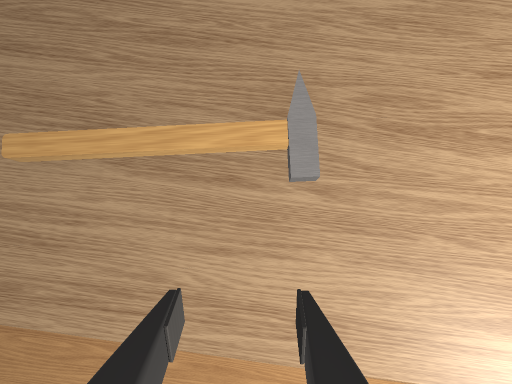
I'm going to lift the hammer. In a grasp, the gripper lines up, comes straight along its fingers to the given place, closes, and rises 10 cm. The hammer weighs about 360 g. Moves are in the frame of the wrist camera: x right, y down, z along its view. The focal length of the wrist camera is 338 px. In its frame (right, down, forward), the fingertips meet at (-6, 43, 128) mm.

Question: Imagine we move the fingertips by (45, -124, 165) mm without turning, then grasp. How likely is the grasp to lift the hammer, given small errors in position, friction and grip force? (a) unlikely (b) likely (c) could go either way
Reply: b

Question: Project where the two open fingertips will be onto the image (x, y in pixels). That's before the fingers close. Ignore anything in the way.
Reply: (275, 99) and (325, 98)

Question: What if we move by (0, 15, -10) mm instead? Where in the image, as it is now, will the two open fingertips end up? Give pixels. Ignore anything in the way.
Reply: (176, 358) and (299, 360)

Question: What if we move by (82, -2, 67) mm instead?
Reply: (348, 262) and (423, 262)

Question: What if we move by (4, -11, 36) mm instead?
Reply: (207, 257) and (295, 257)
